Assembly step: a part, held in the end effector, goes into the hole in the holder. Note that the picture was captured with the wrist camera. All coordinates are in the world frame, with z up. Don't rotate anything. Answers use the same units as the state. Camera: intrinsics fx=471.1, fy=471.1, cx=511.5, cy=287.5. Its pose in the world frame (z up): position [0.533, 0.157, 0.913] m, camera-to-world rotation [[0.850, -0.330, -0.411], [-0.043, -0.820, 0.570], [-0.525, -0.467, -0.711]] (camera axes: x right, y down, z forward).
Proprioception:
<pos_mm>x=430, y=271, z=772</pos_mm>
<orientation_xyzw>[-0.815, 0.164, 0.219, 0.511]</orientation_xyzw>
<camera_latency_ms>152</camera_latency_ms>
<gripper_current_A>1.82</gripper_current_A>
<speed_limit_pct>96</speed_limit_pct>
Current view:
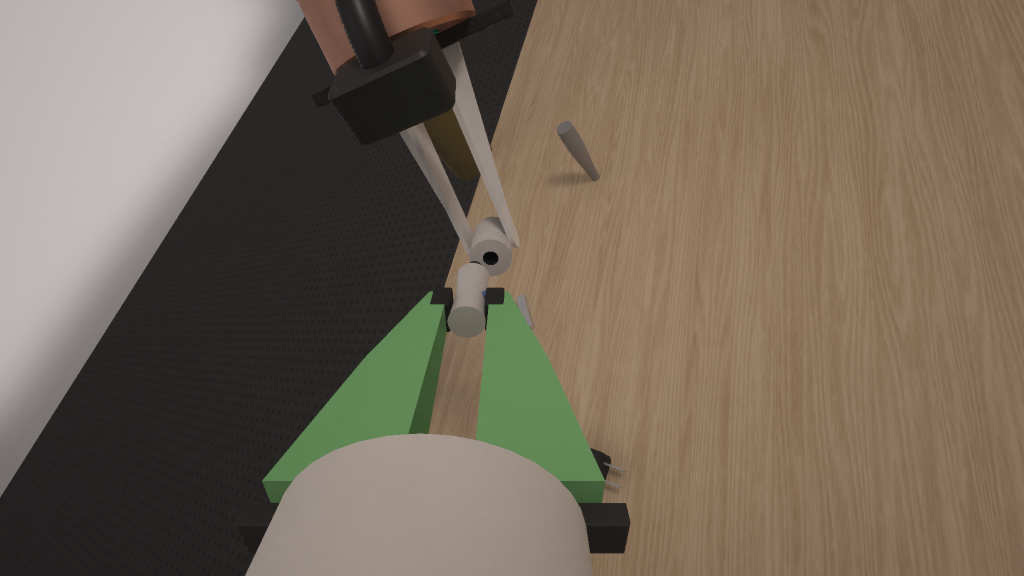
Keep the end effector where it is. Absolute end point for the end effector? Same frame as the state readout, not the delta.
x=430, y=271, z=772
